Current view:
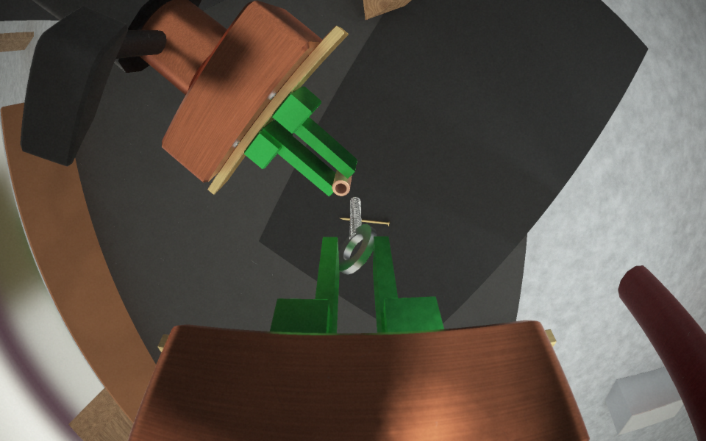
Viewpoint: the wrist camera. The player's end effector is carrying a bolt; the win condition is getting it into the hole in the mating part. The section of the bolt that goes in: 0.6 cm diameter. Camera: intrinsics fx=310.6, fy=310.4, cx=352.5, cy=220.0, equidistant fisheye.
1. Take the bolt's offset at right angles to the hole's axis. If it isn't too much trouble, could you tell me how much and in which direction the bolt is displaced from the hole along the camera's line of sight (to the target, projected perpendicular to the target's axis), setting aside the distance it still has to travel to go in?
5.0 mm away from the camera
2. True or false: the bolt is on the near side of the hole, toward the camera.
False
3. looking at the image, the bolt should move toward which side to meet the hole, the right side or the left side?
the left side
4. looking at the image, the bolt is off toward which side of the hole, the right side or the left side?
the right side
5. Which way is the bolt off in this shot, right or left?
It's off to the right.
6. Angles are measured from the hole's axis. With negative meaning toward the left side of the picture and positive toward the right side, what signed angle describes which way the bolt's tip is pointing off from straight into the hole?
-4°
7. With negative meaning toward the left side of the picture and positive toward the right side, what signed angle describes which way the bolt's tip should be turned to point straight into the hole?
+4°
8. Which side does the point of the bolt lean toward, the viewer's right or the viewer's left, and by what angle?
The viewer's left, 4°
